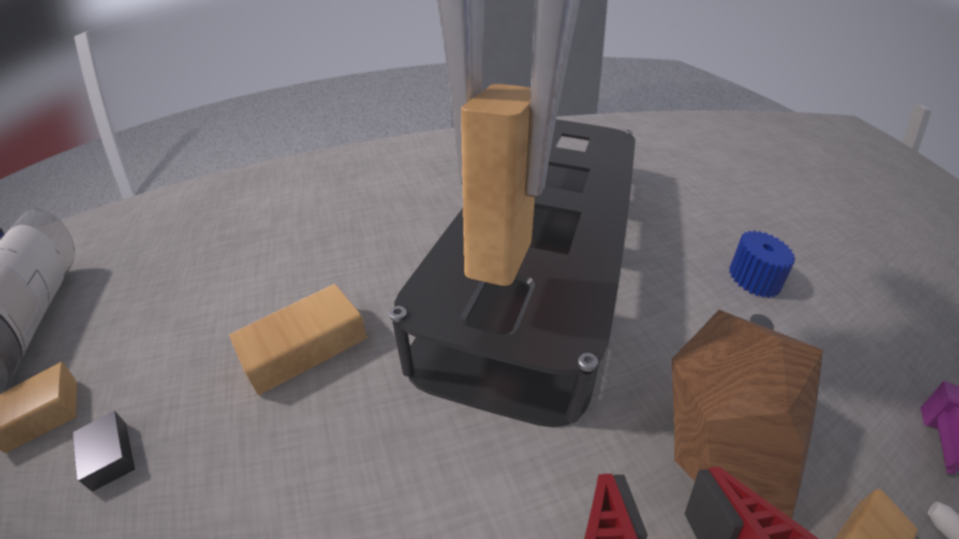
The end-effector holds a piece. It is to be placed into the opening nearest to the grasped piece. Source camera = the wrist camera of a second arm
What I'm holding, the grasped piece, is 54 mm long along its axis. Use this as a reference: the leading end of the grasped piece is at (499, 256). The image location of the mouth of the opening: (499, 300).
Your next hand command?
It's lined up and straight, so slide it straight in.

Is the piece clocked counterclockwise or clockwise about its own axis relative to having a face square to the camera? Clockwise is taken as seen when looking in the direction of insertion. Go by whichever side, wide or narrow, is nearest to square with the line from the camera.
clockwise
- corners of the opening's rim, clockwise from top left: (490, 271), (532, 280), (510, 333), (462, 321)
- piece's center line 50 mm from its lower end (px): (503, 110)
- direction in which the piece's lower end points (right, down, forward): [0.00, 0.79, 0.62]
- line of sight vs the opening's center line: 48°
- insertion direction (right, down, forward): [0.00, 0.79, 0.62]
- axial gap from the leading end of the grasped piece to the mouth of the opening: 19.1 mm
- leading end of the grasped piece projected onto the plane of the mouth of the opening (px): (498, 299)
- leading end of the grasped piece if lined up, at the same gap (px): (501, 257)
